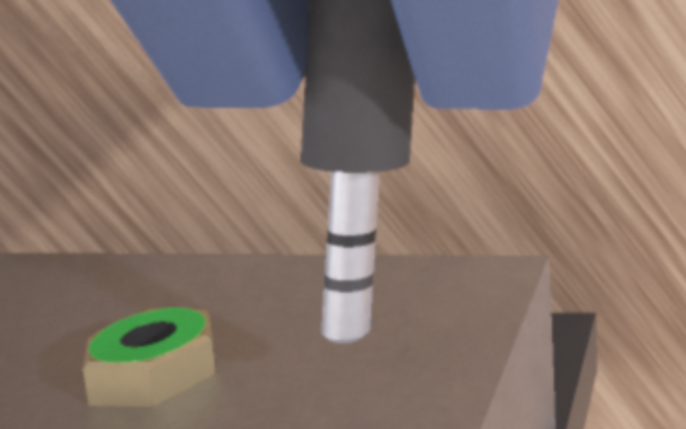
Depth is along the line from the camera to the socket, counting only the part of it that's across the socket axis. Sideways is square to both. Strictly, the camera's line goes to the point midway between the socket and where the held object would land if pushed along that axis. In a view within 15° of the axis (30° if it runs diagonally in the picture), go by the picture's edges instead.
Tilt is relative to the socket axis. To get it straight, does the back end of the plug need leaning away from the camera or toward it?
Toward the camera
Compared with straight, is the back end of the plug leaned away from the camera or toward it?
Away from the camera
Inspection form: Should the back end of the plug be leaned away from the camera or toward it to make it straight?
The back end should be leaned 5° toward the camera.
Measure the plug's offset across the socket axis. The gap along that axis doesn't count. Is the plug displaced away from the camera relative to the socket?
No
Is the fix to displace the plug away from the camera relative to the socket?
Yes
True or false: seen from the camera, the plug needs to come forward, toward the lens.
False
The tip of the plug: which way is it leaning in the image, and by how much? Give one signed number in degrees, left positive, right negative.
8°
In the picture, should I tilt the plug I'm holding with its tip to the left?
No
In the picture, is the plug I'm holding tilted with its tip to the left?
Yes
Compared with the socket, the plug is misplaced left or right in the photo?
Right
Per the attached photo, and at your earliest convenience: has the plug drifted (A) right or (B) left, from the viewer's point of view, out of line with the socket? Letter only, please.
A
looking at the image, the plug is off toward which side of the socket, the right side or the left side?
the right side
